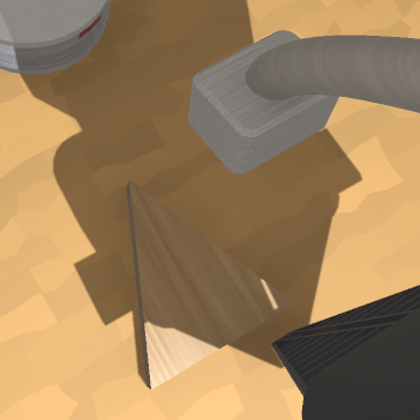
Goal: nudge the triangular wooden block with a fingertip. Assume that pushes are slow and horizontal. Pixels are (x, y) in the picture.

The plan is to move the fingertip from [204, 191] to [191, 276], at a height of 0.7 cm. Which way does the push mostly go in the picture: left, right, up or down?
down

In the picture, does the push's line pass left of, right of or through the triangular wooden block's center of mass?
Through it

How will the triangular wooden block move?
It slides along with almost no turn.
